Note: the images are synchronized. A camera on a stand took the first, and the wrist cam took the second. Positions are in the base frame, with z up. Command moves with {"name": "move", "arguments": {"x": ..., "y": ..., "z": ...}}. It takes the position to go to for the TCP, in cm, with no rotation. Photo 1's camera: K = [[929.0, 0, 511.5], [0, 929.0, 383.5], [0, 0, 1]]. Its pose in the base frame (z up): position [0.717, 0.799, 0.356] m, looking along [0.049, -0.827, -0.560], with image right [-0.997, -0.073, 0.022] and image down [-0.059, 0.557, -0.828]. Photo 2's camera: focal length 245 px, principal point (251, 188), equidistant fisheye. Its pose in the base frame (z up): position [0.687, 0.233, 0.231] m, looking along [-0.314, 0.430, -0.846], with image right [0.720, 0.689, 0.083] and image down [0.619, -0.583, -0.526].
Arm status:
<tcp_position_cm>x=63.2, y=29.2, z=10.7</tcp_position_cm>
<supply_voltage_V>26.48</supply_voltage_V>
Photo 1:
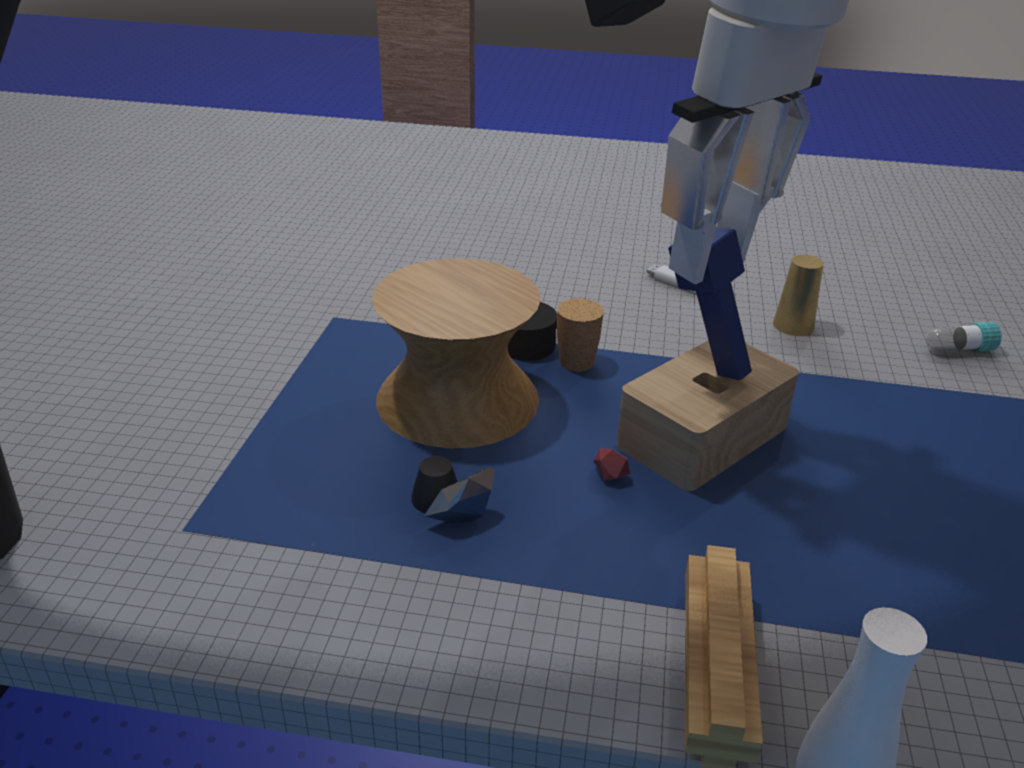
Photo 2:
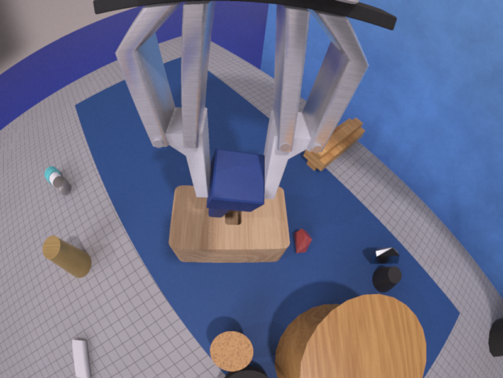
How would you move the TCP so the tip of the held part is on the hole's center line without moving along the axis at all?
{"name": "move", "arguments": {"x": 64.7, "y": 29.9, "z": 10.7}}
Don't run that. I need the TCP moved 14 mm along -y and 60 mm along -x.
{"name": "move", "arguments": {"x": 57.2, "y": 27.8, "z": 10.7}}
